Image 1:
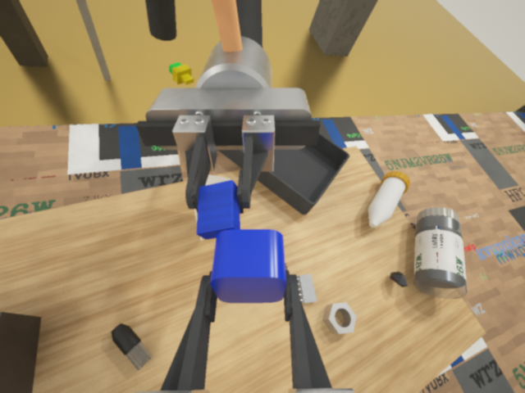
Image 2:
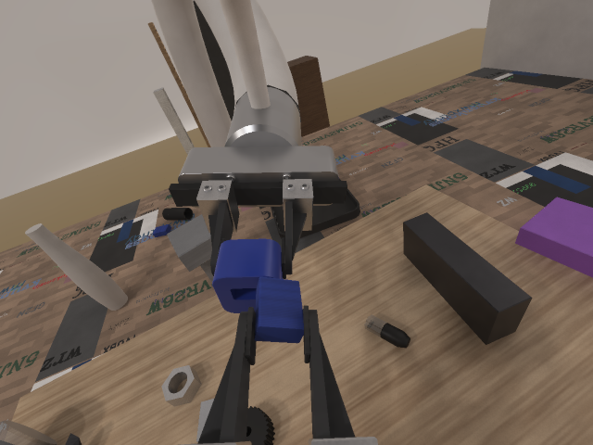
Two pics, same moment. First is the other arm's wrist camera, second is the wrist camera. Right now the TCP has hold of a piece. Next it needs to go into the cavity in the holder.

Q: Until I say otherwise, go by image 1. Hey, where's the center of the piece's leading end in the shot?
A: (218, 233)
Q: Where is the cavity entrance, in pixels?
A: (247, 245)
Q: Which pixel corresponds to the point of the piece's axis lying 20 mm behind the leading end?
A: (219, 193)
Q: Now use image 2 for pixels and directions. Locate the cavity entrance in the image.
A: (252, 294)
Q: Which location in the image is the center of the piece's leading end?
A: (277, 286)
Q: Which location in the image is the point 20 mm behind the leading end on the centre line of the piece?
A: (279, 328)
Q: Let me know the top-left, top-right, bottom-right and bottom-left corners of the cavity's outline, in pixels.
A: (229, 288), (272, 287), (273, 299), (233, 300)
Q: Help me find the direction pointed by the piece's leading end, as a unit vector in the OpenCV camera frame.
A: [-0.10, -0.60, 0.79]
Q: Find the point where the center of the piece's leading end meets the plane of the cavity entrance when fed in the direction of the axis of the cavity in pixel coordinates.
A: (277, 283)
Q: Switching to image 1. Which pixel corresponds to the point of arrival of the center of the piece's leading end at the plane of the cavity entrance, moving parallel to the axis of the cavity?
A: (218, 236)
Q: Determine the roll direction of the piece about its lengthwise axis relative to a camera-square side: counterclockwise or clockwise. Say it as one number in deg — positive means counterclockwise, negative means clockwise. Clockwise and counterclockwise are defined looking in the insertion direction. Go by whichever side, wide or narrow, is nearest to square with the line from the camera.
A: -25
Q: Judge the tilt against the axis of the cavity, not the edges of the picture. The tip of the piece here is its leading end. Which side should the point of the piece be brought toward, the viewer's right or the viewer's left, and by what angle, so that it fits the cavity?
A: The viewer's left, 5°
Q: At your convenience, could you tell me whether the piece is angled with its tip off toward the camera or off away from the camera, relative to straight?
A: Away
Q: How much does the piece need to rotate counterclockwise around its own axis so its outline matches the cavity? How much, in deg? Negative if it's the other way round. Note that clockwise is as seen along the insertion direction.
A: 16
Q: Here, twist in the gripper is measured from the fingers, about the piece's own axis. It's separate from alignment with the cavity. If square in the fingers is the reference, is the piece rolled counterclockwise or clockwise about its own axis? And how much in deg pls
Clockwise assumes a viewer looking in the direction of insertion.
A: clockwise, 16 degrees
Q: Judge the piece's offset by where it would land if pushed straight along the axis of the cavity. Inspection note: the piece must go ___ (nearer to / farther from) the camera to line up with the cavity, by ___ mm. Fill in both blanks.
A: Farther from, 7 mm
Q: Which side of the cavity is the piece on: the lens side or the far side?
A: the lens side
